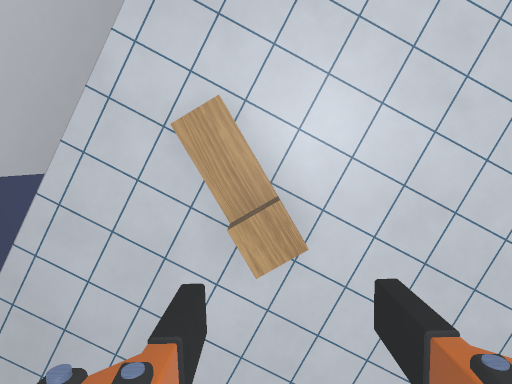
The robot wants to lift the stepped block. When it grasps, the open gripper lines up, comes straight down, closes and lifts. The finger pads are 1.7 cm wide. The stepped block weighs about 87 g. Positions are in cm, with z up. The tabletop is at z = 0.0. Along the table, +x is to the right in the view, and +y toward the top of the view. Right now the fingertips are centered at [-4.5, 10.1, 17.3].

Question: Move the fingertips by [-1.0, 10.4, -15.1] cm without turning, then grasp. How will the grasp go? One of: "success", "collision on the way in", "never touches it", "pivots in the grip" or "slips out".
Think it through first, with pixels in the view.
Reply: Open fingertips: [222, 94] and [298, 92]
Their height above the table: 2.2 cm
Way in: clear.
Between the pads: nothing. They close 0.9 cm short of it.
Answer: never touches it

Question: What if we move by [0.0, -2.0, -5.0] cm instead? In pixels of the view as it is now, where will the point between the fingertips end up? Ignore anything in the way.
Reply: [279, 299]

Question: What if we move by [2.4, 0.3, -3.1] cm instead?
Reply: [335, 270]

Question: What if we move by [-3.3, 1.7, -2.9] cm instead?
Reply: [209, 239]

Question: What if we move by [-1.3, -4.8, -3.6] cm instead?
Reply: [253, 366]

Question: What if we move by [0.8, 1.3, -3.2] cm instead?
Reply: [301, 246]

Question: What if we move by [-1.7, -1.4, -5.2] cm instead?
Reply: [247, 286]

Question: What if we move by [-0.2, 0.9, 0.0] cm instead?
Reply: [284, 281]
